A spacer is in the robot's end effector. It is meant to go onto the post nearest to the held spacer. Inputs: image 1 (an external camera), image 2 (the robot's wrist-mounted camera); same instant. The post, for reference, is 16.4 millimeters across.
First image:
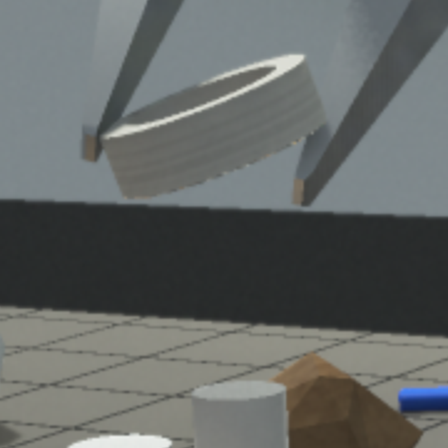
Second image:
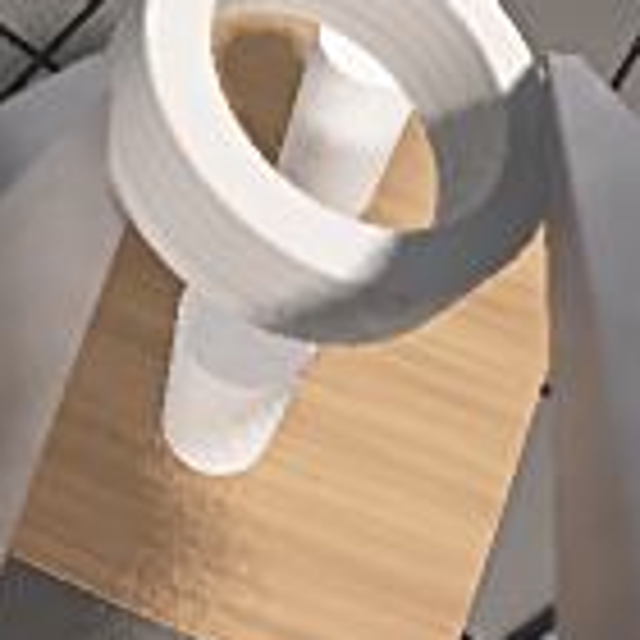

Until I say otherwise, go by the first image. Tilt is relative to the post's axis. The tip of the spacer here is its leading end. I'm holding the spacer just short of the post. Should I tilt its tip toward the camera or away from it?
Toward the camera.

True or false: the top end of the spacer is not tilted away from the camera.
True

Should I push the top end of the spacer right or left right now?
Right

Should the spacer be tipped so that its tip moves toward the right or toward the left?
Its tip should move toward the left.

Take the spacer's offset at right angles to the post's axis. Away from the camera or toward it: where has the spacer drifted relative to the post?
Toward it

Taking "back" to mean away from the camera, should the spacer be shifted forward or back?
back

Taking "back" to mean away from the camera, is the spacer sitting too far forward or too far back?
too far forward
